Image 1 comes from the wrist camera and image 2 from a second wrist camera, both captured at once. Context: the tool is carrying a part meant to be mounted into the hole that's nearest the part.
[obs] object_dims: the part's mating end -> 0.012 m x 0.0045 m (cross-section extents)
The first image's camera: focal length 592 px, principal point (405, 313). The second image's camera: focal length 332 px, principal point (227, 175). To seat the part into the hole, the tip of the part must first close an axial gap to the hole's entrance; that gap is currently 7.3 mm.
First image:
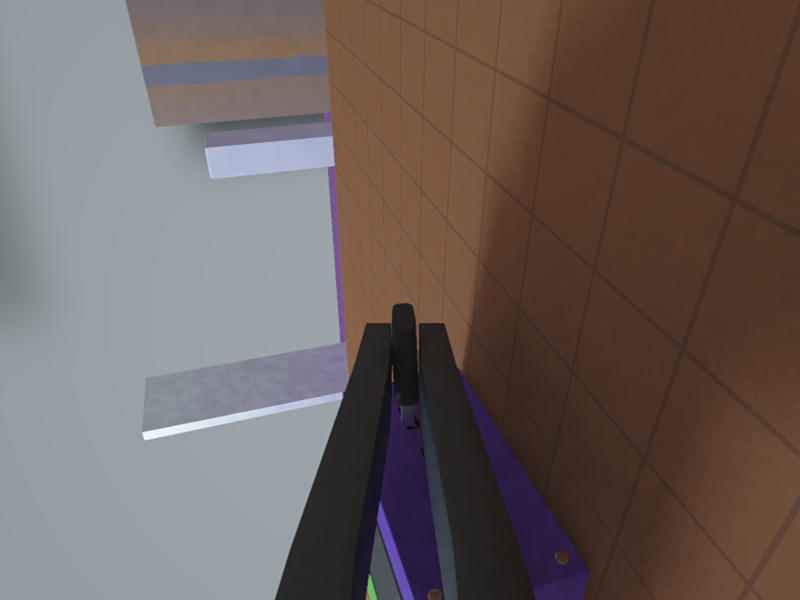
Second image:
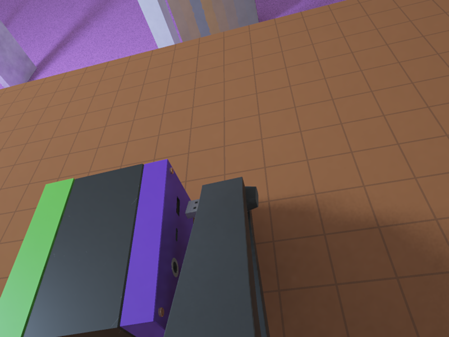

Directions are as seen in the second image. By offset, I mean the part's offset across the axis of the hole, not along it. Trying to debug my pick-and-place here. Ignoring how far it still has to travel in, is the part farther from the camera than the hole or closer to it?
Closer

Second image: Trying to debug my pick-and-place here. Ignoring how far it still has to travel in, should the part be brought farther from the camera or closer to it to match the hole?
Farther

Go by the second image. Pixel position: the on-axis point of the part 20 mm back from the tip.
(219, 203)

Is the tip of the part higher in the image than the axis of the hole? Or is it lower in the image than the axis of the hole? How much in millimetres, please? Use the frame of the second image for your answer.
3 mm lower

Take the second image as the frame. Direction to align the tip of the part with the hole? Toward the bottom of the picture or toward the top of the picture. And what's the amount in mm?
3 mm up

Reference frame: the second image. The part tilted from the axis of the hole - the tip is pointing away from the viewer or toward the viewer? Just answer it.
away

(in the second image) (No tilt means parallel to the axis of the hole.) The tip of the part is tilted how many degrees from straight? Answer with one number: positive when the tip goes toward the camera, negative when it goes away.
-4°

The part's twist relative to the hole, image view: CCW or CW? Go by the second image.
CW

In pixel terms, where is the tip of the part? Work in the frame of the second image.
(187, 209)

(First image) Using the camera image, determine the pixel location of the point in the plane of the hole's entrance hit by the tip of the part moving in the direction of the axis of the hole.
(408, 429)

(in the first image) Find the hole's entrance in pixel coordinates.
(409, 417)

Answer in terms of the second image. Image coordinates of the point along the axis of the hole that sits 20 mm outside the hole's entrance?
(209, 199)

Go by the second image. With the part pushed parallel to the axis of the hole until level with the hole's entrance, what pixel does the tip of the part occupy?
(176, 212)

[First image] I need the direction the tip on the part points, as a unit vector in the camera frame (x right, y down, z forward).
[0.04, 0.81, 0.59]

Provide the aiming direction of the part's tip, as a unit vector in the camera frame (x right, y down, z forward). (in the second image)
[-0.95, 0.20, 0.22]

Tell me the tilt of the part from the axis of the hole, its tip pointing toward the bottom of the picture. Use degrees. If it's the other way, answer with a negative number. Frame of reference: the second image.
-1

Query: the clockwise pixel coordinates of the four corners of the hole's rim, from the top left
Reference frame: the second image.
(177, 195), (179, 200), (179, 217), (176, 212)

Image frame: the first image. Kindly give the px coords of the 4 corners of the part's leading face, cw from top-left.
(402, 401), (414, 401), (415, 426), (401, 426)

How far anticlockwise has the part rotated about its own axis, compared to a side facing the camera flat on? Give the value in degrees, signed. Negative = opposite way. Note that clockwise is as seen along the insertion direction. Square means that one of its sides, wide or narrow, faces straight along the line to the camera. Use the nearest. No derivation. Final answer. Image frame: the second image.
35

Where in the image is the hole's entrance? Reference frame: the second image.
(178, 206)

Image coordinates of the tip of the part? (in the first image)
(408, 413)

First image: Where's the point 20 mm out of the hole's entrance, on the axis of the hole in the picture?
(408, 374)

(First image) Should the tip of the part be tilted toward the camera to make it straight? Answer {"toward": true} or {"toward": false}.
{"toward": true}

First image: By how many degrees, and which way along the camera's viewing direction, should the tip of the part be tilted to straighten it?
4° toward the camera
